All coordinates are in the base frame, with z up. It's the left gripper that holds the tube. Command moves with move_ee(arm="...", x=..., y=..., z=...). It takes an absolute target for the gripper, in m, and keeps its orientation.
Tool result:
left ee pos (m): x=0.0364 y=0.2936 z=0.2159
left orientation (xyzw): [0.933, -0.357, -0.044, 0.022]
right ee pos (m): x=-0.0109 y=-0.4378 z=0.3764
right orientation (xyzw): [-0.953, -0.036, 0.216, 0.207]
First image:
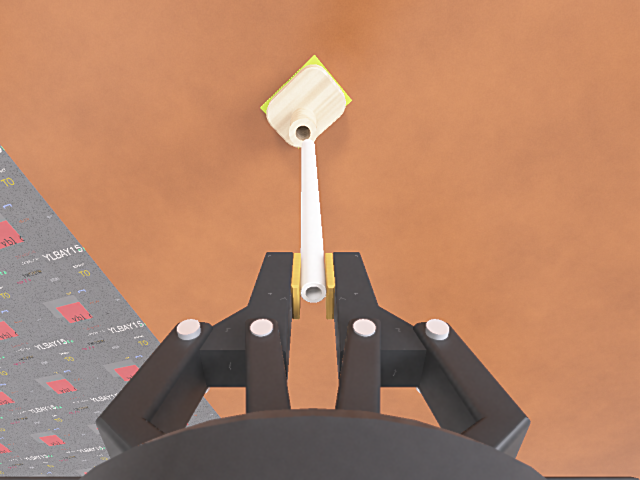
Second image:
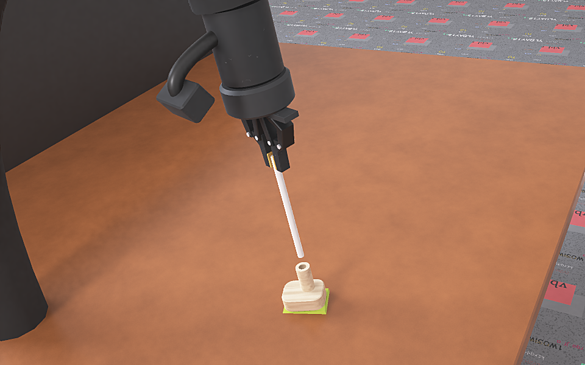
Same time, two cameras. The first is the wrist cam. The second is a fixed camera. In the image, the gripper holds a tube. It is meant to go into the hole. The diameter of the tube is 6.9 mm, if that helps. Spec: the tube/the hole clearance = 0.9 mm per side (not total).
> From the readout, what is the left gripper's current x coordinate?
0.0364
